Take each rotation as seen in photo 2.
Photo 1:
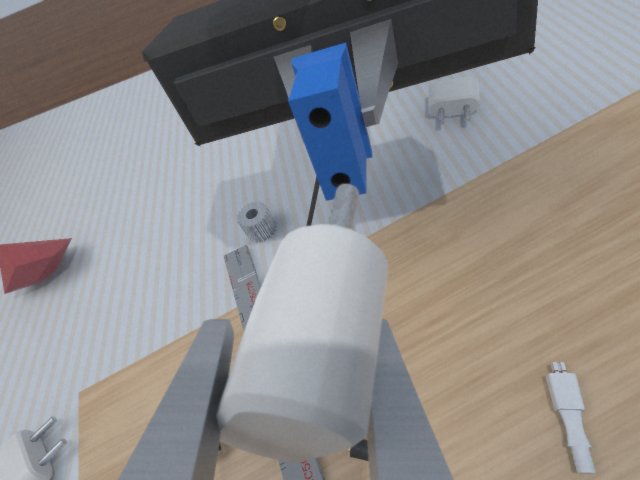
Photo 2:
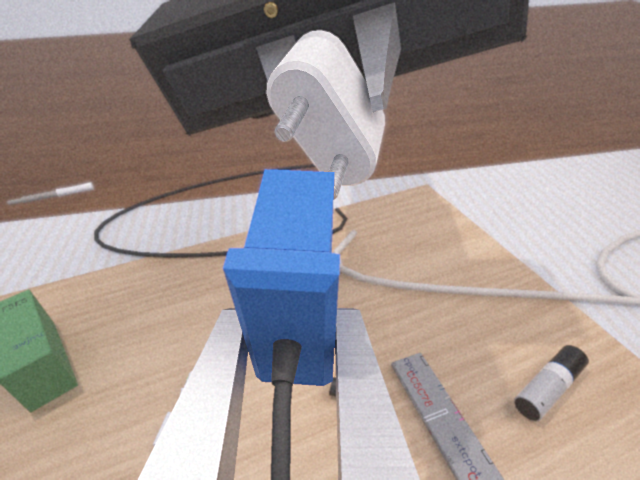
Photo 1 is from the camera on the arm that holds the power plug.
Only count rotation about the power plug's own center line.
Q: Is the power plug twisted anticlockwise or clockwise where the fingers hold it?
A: Anticlockwise

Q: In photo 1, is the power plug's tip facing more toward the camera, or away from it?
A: Away

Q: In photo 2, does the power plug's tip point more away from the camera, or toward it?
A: Toward
